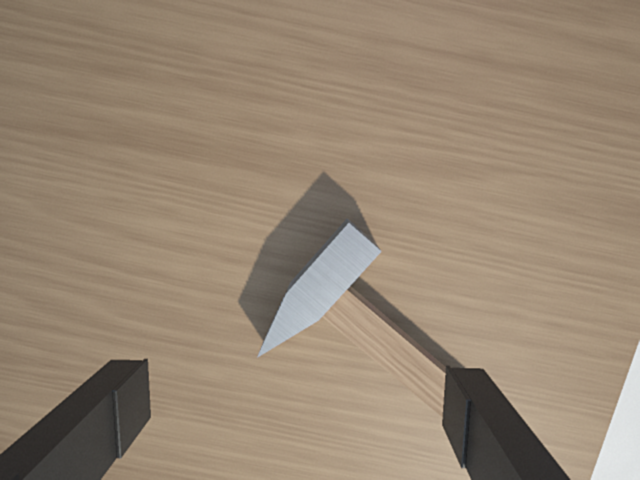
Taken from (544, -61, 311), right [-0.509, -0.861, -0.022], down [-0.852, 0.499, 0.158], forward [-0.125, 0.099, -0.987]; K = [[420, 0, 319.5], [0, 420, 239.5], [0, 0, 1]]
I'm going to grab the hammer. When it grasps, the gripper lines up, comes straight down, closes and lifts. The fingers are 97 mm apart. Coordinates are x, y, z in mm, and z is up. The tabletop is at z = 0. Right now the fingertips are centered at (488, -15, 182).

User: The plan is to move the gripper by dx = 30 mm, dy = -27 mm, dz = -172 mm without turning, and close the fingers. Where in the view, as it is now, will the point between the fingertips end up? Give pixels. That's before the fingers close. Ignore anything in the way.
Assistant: (325, 218)

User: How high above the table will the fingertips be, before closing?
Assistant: 10 mm

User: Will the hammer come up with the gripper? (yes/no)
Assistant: no

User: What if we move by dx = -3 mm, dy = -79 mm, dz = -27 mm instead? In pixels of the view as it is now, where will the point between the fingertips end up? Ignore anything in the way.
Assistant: (485, 263)
